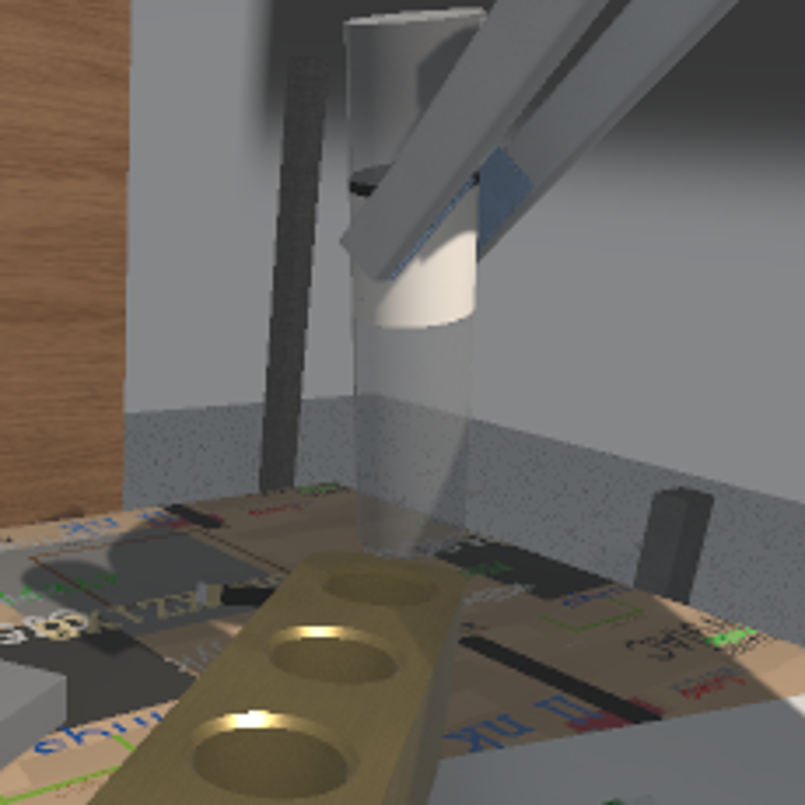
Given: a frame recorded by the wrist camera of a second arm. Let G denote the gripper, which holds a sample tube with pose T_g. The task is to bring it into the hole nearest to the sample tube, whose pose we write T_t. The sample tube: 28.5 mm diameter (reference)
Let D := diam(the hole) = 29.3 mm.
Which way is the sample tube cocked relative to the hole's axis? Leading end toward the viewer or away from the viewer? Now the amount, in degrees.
11° away
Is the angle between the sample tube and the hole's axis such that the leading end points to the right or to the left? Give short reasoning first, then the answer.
Leading end at [410, 535]
50 mm back along its center line: [412, 348]
If it were straight, that would be at [436, 341]
The difference has a component of 23.0 px to the left
At about 4.12 px/mm, that's 23.0 / 4.12 = 5.6 mm
Its top leans asin(5.6 / 50) = 6° that way, so its leading end points to the right
So: right
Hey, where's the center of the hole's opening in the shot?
[377, 584]
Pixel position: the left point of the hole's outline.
[323, 578]
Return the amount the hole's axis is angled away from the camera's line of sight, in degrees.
71
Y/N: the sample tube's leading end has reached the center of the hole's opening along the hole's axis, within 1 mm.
no
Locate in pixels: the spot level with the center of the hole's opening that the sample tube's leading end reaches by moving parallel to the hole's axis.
[404, 582]
